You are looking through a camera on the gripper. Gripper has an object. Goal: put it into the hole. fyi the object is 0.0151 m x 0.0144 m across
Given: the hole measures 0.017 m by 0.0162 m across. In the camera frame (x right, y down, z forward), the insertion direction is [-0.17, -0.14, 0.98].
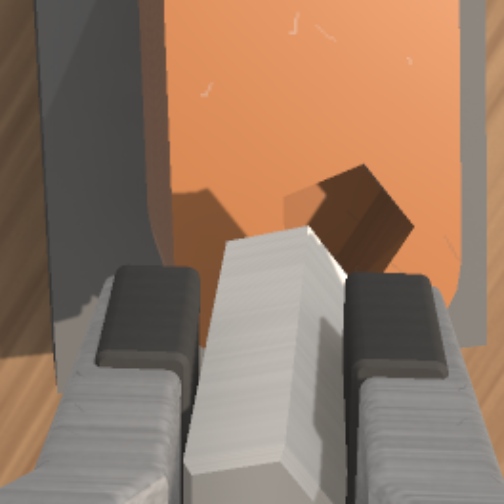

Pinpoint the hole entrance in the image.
[343, 233]
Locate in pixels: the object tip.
[284, 276]
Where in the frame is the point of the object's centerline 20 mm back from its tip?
[268, 401]
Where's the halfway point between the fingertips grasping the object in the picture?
[270, 376]
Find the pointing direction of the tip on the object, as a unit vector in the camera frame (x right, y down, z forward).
[0.12, -0.38, 0.92]
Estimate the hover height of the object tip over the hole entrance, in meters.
0.0119 m
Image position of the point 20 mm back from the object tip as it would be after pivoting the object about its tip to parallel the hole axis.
[329, 357]
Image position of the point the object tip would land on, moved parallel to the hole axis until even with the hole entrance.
[263, 237]
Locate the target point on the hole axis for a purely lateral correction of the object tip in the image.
[370, 271]
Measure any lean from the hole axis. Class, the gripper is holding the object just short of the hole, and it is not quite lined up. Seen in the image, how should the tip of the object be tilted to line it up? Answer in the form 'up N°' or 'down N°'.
down 14°
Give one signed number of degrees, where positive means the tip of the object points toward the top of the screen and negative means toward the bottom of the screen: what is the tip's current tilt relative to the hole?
14
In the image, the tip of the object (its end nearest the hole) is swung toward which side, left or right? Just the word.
right
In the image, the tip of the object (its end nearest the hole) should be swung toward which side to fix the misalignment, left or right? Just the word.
left
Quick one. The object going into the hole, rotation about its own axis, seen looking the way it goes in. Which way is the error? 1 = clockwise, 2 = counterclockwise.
1
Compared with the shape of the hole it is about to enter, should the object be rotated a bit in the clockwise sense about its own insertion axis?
No
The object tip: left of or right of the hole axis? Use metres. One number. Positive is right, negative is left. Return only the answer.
-0.0098
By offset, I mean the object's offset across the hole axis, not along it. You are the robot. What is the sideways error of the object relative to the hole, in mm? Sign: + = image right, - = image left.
-9.8 mm
